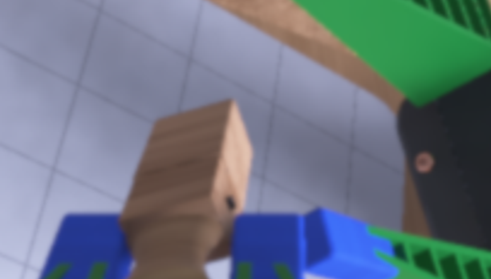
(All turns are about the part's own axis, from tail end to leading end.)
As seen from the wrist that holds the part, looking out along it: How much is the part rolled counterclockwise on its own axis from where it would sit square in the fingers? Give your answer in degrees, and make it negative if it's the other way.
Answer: +17
